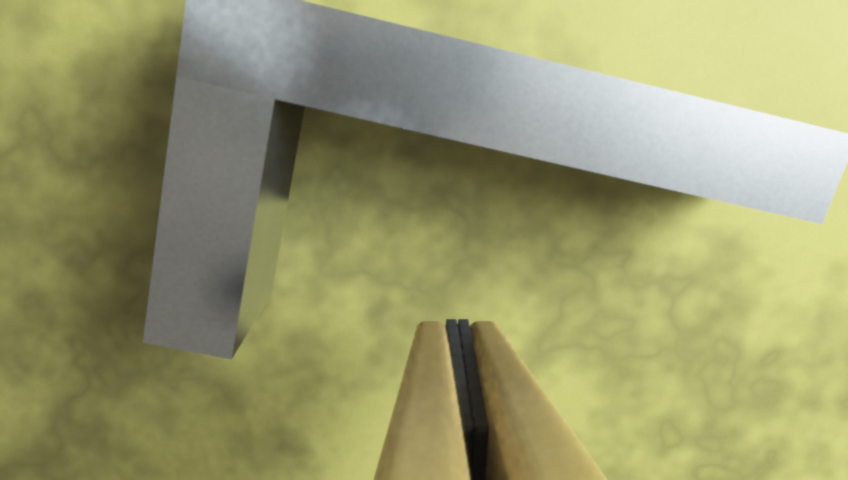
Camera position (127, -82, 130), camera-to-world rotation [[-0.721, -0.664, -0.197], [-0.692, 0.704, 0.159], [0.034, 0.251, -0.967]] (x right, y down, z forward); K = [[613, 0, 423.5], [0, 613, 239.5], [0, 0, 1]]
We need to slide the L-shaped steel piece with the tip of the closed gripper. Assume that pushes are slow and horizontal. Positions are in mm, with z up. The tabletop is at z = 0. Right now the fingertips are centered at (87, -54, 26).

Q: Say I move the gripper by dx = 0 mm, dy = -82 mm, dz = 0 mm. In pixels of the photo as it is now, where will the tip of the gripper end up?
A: (806, 8)

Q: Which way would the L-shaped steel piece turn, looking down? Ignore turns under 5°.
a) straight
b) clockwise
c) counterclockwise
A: c

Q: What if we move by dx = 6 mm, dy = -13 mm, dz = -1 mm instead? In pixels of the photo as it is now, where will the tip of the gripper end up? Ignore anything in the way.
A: (479, 279)
